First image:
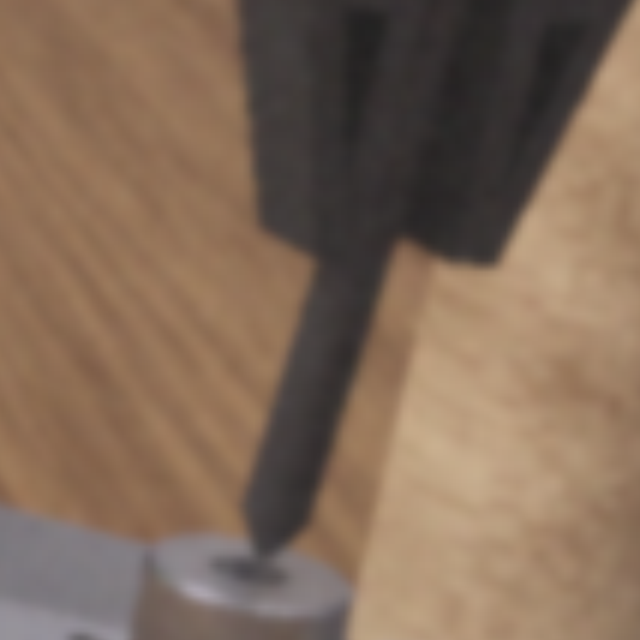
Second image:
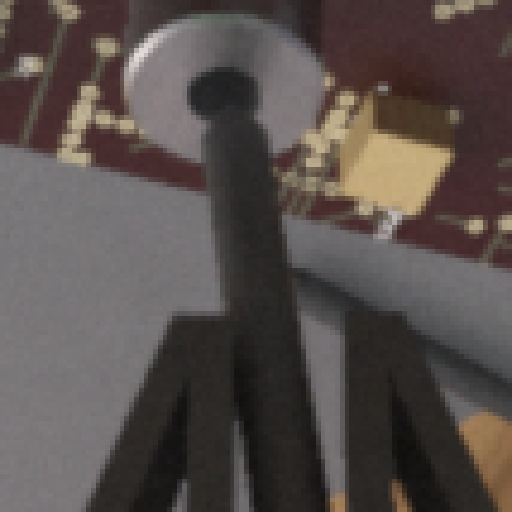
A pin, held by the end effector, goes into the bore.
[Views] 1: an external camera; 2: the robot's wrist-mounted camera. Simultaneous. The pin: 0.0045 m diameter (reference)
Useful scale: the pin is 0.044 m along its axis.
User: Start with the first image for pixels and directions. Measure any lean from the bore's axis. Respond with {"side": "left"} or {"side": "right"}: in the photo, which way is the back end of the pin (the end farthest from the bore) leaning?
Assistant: {"side": "right"}
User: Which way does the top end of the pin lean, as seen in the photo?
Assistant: Right
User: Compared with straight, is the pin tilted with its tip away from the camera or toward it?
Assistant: It's tilted with its tip toward the camera.
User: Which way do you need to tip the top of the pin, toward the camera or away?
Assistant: toward
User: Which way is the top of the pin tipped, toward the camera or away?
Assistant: away
